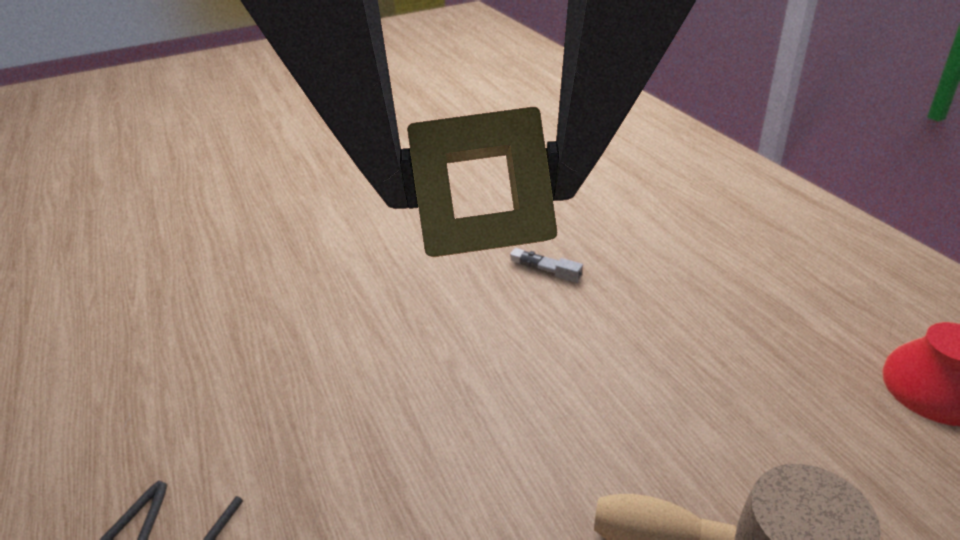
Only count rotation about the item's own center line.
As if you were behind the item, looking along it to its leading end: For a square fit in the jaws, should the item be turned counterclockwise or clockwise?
clockwise
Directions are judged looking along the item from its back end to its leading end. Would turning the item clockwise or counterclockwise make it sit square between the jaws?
clockwise
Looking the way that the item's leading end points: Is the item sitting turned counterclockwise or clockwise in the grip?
counterclockwise
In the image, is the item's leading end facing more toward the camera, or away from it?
away
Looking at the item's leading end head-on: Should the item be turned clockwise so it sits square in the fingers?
no
